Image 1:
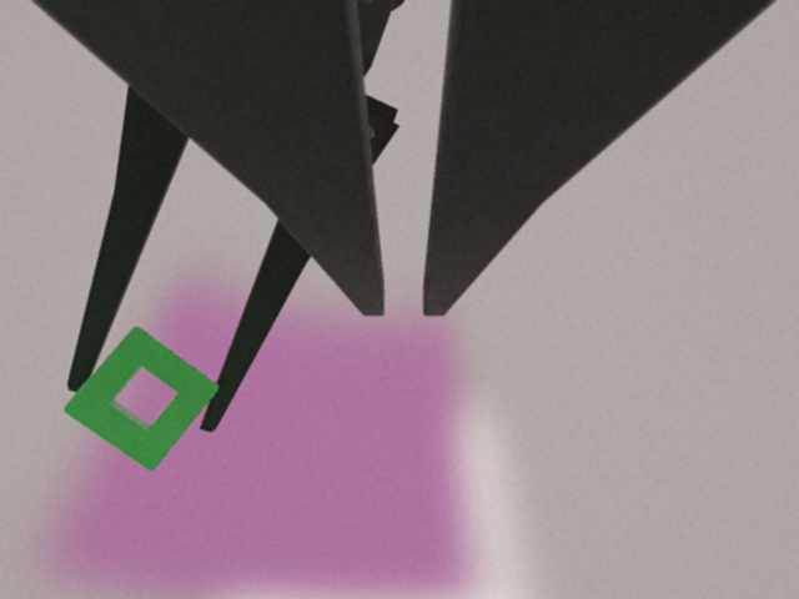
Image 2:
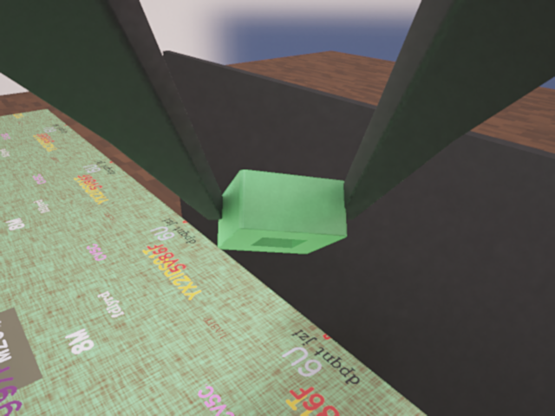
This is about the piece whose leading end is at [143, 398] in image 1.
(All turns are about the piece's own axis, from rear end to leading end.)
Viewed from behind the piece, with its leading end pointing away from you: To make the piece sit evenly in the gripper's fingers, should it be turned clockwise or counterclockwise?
Clockwise
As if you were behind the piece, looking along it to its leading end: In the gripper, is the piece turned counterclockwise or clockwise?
Counterclockwise
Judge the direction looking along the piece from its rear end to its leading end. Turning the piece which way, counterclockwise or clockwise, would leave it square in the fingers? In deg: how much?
18 degrees clockwise
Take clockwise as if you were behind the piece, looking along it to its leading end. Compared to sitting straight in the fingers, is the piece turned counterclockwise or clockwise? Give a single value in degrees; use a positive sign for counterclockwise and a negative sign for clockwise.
18
